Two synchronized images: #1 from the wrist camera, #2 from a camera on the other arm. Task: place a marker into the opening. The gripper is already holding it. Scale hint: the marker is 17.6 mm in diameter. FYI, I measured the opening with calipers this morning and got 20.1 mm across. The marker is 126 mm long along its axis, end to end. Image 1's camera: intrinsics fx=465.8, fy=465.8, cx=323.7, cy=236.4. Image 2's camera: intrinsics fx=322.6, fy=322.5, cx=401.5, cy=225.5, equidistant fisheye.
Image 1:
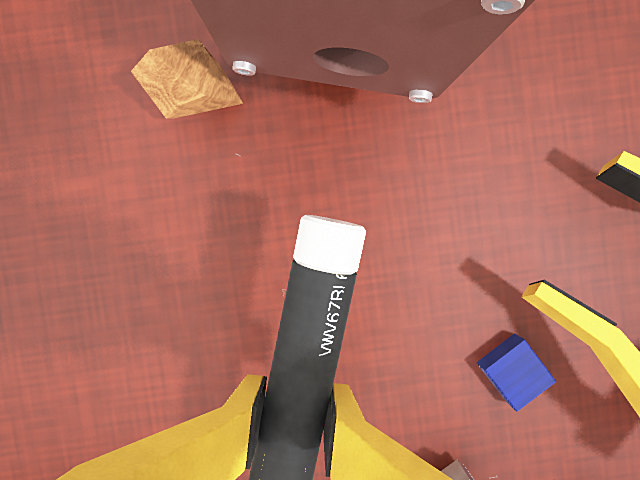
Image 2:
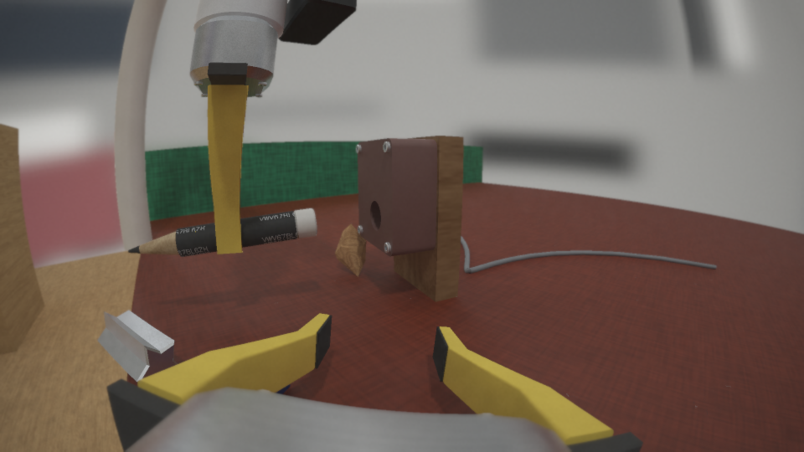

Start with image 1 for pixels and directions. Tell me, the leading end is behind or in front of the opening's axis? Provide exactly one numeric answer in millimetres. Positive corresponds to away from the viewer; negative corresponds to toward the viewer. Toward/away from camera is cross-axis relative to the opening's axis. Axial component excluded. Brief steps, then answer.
Image 1: leading end at x=334, y=220, opening at x=350, y=62
Image 2: leading end at x=314, y=222, opening at x=375, y=215
Let g be the gap along the axis, d the offset away from image 1's camera, and s the offset to the right in image 1
s ≈ 2.0 mm
In image 1 it looks 39.2 mm out along the axis: 0.95 g + 0.32 d = 39.2
In image 2 it looks 0.5 mm across the axis (down is positive): 0.99 d + 0.17 s = 0.5
Solving: g = 41.2 mm, d = 0.2 mm
Answer: 0.2

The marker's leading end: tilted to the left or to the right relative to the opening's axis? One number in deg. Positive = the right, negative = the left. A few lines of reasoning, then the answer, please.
Leading end at x=334, y=220
50 mm back along its center line: x=297, y=398
If it were straight, that would be at x=306, y=404
The difference has a component of 9.6 px to the left
At about 3.68 px/mm, that's 9.6 / 3.68 = 2.6 mm
Its rear end leans asin(2.6 / 50) = 3° that way, so its leading end points to the right
Answer: 3

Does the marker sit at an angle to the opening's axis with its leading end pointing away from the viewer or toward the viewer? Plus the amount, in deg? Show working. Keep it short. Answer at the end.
If it were straight, the marker would be seen about 90° from end-on
It's seen about 93° from end-on
Its rear end leans 93 - 90 = 3° away from the viewer, so its leading end points toward the viewer
Answer: 3 deg toward
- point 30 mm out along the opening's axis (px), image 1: x=333, y=176
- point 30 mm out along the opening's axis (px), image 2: x=331, y=219
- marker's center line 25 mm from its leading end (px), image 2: x=275, y=227
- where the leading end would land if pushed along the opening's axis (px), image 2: x=376, y=216
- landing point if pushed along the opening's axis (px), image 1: x=358, y=64

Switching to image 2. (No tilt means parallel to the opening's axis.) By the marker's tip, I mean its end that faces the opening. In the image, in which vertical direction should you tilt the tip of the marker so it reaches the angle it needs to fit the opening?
Down

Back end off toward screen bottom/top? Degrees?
Toward screen bottom, 3°

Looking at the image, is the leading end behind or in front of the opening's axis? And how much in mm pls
2.0 mm in front

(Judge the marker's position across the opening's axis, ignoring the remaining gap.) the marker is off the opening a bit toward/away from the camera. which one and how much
toward, 2.0 mm
